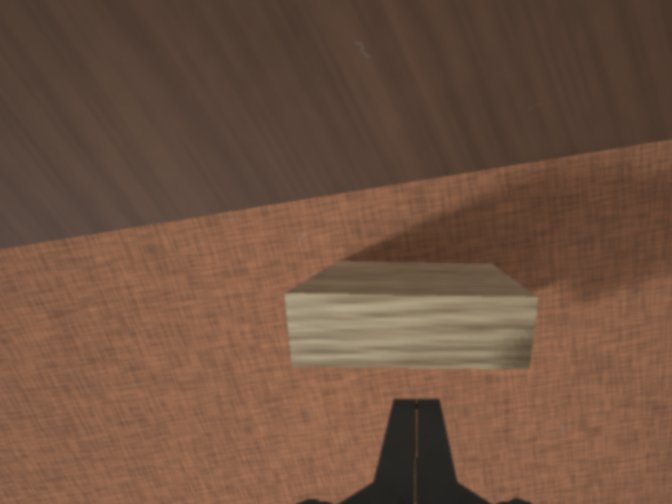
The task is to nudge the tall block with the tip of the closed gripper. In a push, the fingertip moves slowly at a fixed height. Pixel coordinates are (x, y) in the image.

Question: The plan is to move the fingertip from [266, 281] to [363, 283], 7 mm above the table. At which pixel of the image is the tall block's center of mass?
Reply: [413, 304]

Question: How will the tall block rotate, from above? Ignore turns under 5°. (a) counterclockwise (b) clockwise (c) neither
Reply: c
